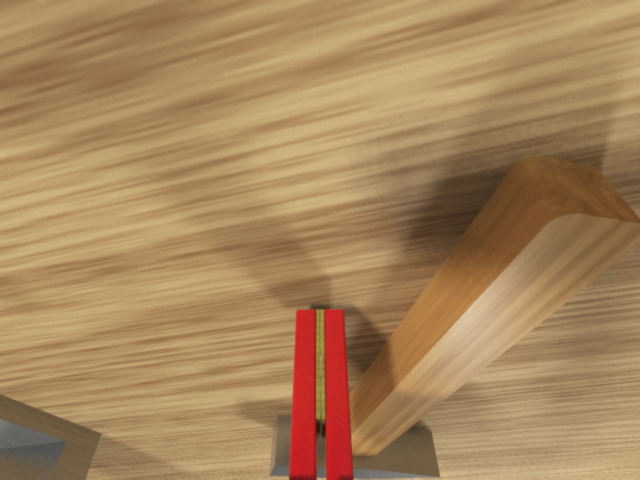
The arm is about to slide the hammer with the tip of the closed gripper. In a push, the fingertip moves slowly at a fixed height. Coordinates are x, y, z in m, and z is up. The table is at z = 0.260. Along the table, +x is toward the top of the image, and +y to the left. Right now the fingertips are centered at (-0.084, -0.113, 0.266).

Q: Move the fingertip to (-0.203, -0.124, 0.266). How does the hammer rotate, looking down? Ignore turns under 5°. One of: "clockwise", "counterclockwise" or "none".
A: none
